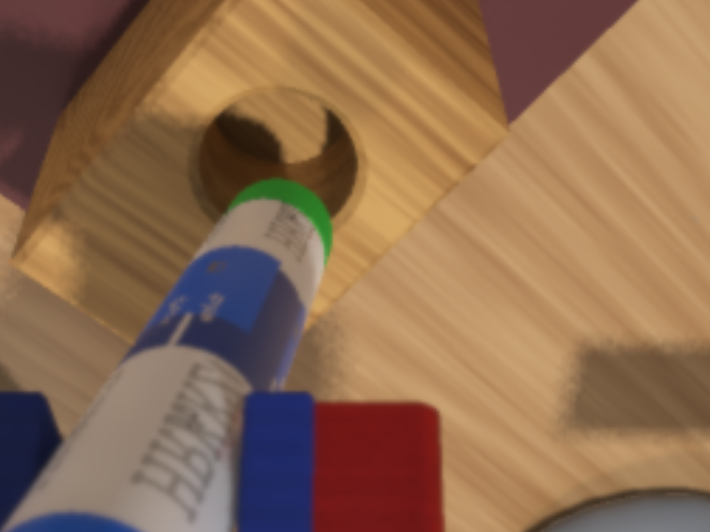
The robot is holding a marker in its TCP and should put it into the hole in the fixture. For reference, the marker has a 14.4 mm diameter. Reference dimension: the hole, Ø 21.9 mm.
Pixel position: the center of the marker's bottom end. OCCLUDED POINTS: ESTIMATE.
[279, 231]

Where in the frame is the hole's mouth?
[277, 171]

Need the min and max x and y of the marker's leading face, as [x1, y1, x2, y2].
[233, 185, 326, 277]

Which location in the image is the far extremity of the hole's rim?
[274, 241]

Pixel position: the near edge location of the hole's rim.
[281, 95]

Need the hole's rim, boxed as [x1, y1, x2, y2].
[197, 95, 357, 241]

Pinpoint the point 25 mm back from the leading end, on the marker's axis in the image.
[251, 286]

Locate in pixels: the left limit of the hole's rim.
[197, 166]

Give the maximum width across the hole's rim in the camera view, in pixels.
160

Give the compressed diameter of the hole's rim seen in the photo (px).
144

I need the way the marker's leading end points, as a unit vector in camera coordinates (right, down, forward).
[0.07, -0.43, 0.90]

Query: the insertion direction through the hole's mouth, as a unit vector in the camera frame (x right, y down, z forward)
[-0.02, -0.66, 0.75]

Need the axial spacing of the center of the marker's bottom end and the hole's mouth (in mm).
10.3

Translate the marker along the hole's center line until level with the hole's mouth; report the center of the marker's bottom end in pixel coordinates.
[281, 193]

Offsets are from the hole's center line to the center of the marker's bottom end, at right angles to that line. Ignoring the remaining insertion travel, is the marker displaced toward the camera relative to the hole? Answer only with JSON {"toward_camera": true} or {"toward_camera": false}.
{"toward_camera": false}

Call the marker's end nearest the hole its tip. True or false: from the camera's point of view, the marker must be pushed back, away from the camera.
False

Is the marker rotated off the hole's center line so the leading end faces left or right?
Right

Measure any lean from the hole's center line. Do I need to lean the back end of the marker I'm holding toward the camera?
No.

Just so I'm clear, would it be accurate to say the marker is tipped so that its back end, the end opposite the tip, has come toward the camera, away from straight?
Yes

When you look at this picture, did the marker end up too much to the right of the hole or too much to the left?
right

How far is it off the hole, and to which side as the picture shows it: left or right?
0.6 mm to the right
